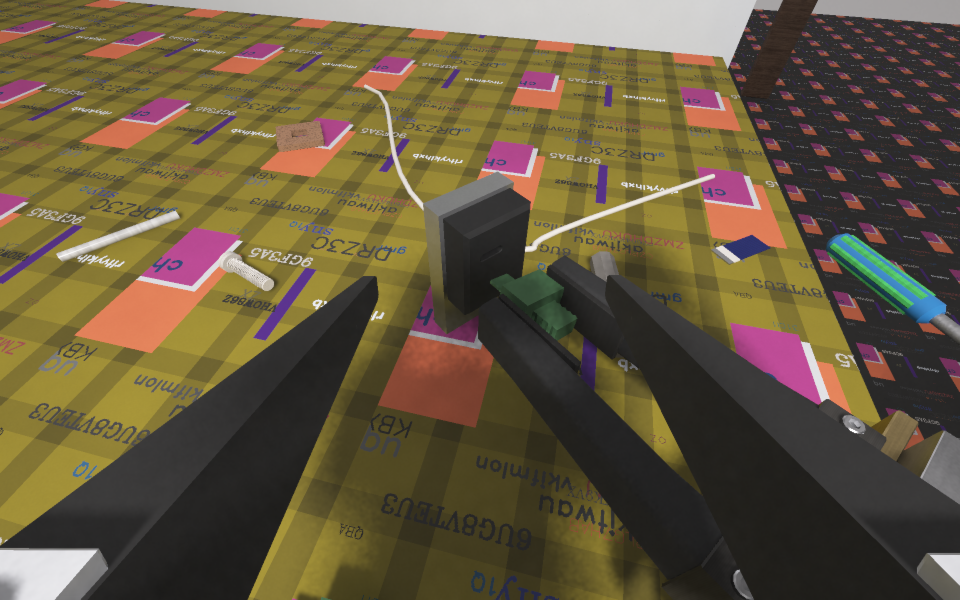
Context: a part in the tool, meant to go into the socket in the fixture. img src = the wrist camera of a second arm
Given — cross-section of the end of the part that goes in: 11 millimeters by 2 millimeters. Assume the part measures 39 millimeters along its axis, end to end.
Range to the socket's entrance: 18.8 cm
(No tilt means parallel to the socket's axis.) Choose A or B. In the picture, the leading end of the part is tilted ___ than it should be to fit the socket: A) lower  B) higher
A
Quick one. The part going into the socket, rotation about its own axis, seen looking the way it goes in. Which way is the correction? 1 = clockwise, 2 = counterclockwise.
2
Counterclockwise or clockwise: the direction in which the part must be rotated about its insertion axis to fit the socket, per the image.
counterclockwise
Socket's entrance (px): (491, 253)
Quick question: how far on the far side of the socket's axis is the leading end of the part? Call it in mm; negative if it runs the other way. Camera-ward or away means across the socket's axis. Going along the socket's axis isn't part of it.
3
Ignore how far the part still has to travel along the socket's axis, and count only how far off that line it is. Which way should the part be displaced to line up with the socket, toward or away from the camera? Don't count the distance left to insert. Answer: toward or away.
toward
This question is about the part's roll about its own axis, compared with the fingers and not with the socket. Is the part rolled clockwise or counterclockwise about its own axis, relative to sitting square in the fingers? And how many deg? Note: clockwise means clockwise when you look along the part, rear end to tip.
Clockwise, 11 deg
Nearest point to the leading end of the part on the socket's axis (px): (505, 264)
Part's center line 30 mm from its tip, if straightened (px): (547, 319)
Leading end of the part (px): (498, 278)
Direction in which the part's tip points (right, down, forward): [-0.65, -0.56, 0.52]
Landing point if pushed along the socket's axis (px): (485, 266)
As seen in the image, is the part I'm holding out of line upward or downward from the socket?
downward
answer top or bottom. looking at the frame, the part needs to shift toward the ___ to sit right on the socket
top
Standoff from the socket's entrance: 9 mm
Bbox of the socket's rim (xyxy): [480, 245, 502, 261]
